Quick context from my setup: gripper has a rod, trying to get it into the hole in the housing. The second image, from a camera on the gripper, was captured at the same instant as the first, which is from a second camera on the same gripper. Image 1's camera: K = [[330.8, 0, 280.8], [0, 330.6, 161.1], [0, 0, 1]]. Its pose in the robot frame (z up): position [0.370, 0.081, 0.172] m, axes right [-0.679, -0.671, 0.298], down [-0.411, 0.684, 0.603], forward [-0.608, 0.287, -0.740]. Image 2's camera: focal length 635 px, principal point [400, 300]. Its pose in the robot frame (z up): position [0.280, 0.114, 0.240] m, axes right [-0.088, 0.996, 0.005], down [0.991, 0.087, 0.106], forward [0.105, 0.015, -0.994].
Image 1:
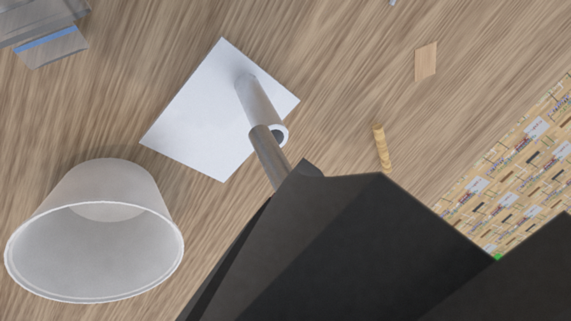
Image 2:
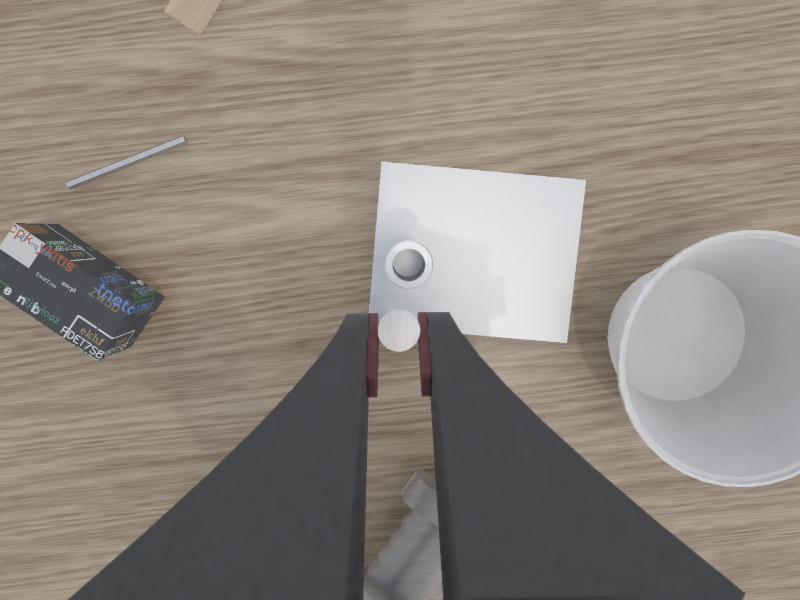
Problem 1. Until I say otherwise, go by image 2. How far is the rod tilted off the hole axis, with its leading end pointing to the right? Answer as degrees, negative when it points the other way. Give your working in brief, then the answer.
Leading end at [396, 322]
30 mm back along its center line: [398, 327]
If it were straight, that would be at [396, 341]
The difference has a component of 1.5 px to the right
At about 4.49 px/mm, that's 1.5 / 4.49 = 0.3 mm
Its back end leans asin(0.3 / 30) = 1° that way, so its leading end points to the left
Final answer: -1
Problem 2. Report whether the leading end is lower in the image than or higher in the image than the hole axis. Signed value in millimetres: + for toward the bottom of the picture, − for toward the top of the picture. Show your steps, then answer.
Leading end at [396, 322], hole at [408, 264]
Gap along the axis ≈ 12.1 mm
Pushed straight in, it lands at [396, 316]
Its miss has a component of 51.3 px toward the bottom of the picture
Scale that way ≈ 3.47 px/mm
Offset = 51.3 / 3.47 = 14.8 mm
Final answer: +14.8
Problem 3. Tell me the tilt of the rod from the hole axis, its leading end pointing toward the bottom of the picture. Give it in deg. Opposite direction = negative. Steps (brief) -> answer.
Leading end at [396, 322]
30 mm back along its center line: [398, 327]
If it were straight, that would be at [396, 341]
The difference has a component of 13.0 px toward the top of the picture
At about 4.44 px/mm, that's 13.0 / 4.44 = 2.9 mm
Its back end leans asin(2.9 / 30) = 6° that way, so its leading end points toward the bottom of the picture
Final answer: +6
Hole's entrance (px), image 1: [273, 138]
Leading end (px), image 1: [259, 134]
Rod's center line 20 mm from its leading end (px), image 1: [277, 168]
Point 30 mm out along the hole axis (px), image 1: [296, 183]
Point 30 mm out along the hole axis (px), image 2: [411, 271]
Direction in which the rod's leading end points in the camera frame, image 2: [-0.02, -0.01, 1.00]
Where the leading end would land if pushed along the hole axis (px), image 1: [251, 117]
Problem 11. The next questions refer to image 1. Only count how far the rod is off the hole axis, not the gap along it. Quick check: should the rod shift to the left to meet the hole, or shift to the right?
It should shift to the right.
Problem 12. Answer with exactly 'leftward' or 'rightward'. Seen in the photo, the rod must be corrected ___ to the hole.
rightward
